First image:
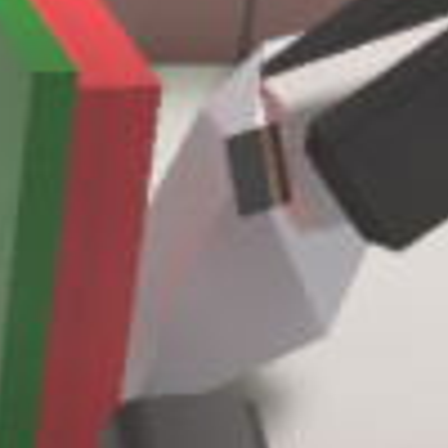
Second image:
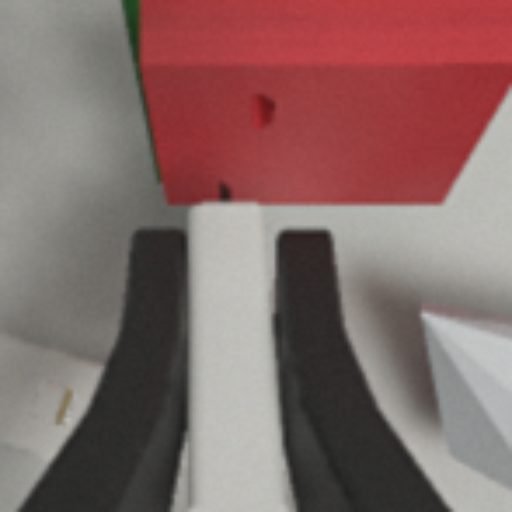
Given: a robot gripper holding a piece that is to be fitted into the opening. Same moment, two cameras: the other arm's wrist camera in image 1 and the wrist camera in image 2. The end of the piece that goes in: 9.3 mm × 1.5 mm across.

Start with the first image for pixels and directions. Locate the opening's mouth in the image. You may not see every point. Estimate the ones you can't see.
[111, 155]

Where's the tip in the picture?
[229, 176]

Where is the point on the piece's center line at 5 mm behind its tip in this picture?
[277, 160]

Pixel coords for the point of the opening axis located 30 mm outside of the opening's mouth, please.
[395, 151]

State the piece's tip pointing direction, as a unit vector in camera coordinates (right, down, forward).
[-0.95, 0.30, 0.00]

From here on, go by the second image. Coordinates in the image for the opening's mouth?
[263, 112]

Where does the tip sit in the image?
[225, 203]

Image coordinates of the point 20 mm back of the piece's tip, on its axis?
[231, 356]

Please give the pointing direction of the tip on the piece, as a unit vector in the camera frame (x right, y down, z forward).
[-0.03, -0.84, 0.54]

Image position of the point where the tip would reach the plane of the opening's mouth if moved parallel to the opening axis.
[225, 114]

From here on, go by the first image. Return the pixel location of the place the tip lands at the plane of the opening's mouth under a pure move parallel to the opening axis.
[122, 177]

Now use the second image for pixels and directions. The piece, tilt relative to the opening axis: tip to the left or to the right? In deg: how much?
2° left

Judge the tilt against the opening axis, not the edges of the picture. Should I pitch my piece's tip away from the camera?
No.

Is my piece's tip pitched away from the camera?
Yes.

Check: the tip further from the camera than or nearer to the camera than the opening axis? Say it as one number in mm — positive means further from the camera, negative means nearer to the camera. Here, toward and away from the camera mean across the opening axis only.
0

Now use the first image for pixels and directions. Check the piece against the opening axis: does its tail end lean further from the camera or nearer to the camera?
Nearer

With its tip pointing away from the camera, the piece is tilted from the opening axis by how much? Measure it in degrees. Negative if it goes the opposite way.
6
